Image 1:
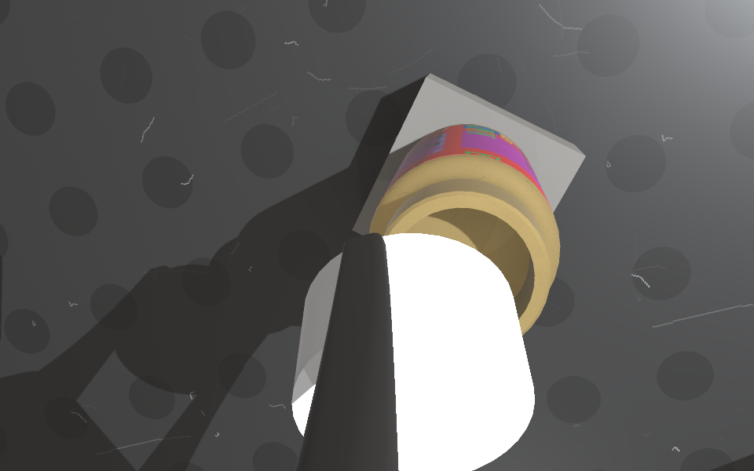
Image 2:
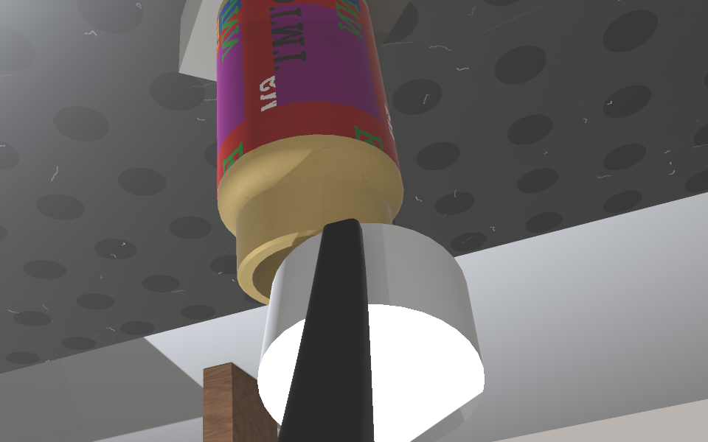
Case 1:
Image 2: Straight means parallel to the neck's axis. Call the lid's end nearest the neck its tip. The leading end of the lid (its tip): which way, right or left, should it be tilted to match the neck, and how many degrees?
Left, 6°
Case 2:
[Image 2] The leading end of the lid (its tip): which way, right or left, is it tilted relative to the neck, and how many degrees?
Right, 6°
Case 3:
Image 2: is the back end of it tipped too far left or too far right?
left
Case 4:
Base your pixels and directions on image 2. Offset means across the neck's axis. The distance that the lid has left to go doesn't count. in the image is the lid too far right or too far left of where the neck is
too far right
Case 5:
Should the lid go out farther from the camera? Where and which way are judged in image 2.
Yes
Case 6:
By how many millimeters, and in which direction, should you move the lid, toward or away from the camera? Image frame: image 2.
5.9 mm away from the camera
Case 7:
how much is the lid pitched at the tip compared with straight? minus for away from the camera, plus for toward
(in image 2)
-21°
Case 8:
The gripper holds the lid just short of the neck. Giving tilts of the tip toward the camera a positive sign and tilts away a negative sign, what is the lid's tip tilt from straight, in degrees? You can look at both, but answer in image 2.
-21°
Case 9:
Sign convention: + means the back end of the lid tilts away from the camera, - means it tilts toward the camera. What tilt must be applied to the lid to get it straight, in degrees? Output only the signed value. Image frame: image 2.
+21
